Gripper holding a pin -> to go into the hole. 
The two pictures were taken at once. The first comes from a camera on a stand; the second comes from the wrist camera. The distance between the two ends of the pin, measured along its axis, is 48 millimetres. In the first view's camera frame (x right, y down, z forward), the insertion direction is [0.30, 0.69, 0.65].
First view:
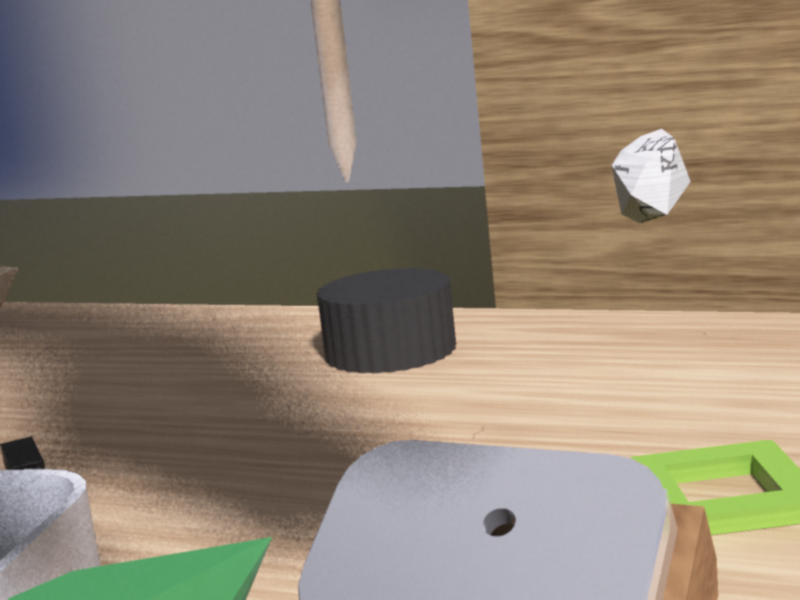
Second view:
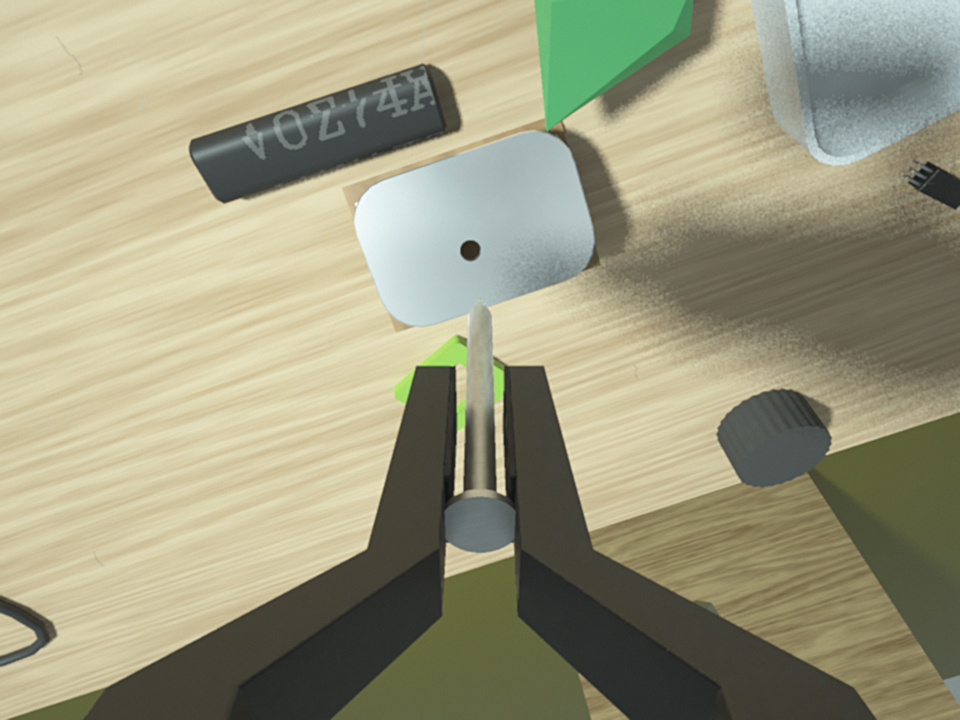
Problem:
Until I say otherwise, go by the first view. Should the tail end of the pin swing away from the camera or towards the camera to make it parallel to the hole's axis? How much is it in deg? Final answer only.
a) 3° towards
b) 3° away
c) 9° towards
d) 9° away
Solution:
c
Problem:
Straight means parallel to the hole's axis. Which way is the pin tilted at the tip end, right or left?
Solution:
Left
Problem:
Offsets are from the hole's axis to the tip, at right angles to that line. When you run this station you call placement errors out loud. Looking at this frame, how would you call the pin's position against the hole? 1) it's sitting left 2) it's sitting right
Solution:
1
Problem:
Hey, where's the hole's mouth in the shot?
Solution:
(499, 522)
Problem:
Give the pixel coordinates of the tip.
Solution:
(347, 181)
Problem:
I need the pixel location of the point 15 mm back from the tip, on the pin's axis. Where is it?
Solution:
(334, 73)
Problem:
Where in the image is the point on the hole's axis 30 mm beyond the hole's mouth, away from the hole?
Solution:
(451, 411)
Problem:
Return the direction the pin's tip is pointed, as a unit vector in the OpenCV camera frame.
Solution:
[0.09, 0.86, 0.50]
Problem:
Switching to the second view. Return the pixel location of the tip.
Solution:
(480, 300)
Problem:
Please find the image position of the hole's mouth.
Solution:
(470, 250)
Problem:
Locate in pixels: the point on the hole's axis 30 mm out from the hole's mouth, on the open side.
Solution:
(473, 265)
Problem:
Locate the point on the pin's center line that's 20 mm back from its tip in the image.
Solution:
(480, 369)
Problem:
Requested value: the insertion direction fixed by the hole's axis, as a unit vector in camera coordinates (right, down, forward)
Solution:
[-0.03, -0.27, 0.96]
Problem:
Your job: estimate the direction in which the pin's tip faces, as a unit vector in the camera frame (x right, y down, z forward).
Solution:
[0.00, -0.55, 0.84]
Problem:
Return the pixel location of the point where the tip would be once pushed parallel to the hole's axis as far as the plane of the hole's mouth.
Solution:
(470, 247)
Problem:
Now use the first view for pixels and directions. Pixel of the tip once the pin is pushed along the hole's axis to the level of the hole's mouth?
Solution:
(496, 526)
